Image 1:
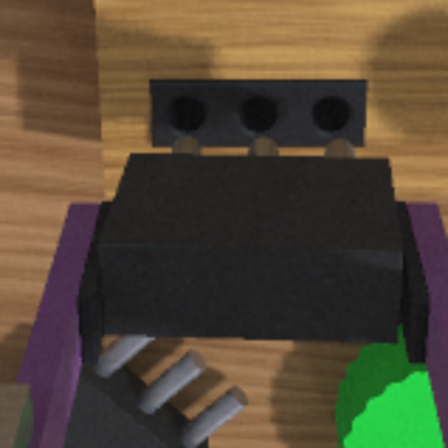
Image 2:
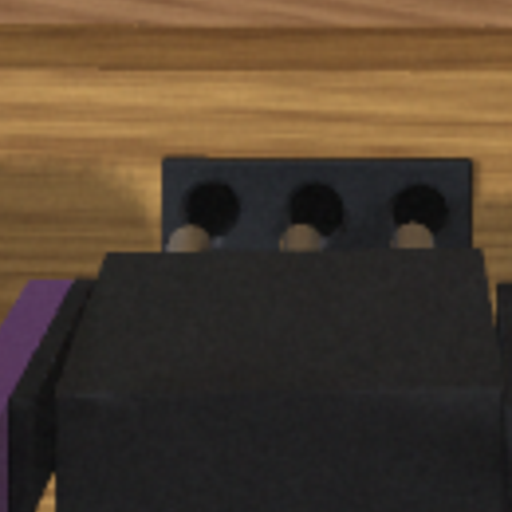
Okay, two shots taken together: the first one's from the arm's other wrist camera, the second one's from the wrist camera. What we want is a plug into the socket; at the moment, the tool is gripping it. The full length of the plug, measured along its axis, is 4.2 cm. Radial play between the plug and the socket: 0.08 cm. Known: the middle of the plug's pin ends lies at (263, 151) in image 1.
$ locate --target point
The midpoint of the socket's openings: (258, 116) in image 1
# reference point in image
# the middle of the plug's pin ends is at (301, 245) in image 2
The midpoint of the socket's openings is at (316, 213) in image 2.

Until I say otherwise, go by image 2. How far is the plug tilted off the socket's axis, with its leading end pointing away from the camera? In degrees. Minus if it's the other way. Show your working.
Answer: Leading end at (301, 245)
30 mm back along its center line: (287, 392)
If it were straight, that would be at (271, 381)
The difference has a component of 7.7 px farther from the camera
At about 11.12 px/mm, that's 7.7 / 11.12 = 0.7 mm
Its tail end leans asin(0.7 / 30) = 1° that way, so its leading end points closer to the camera
Final answer: -1

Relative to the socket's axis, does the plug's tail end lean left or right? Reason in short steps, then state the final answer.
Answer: Leading end at (301, 245)
30 mm back along its center line: (287, 392)
If it were straight, that would be at (271, 381)
The difference has a component of 18.5 px right
At about 11.17 px/mm, that's 18.5 / 11.17 = 1.7 mm
Its tail end leans asin(1.7 / 30) = 3° that way, so its leading end points left
Final answer: Right
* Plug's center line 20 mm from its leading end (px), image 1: (257, 211)
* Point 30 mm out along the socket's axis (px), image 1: (259, 206)
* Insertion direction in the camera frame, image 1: [0.00, -0.37, 0.93]
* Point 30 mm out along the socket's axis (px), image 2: (291, 333)
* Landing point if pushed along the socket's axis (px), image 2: (309, 206)
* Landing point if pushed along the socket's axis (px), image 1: (262, 121)

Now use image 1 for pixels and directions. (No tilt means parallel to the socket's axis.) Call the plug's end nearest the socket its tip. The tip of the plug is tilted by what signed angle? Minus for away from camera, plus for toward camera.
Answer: -2°

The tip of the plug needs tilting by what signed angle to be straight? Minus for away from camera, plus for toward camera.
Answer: +2°

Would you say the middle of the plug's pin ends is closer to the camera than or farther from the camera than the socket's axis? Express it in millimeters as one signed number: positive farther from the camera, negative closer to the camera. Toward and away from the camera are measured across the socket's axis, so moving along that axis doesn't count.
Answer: 0.8

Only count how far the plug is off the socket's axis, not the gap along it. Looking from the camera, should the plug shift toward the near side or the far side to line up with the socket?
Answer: Near side

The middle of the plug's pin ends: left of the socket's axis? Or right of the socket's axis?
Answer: Right

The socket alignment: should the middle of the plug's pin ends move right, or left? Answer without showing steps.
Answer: Left
